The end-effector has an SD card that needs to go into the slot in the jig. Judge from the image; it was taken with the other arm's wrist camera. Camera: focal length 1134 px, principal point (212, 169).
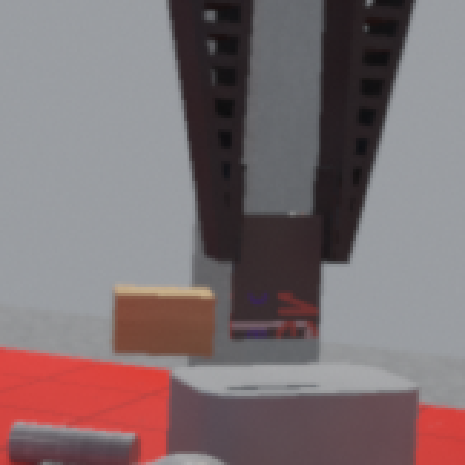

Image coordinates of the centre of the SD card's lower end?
(274, 338)
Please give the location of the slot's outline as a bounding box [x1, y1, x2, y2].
[223, 384, 321, 390]
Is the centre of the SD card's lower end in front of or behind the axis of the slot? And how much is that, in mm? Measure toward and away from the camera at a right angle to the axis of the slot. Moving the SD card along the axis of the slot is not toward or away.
Hard to tell from this view: somewhere between 7 mm in front and 9 mm behind. A closer look or another angle would help.
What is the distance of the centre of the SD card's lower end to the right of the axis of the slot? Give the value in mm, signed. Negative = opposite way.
0
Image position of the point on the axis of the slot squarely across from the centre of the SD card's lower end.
(275, 338)
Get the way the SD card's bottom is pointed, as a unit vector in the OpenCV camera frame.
[-0.04, 1.00, 0.01]
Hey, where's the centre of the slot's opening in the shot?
(272, 387)
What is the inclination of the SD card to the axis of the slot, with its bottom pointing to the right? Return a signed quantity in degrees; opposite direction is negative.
1
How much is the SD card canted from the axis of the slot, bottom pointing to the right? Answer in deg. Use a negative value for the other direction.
1
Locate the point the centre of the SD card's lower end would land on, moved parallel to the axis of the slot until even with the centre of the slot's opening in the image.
(272, 387)
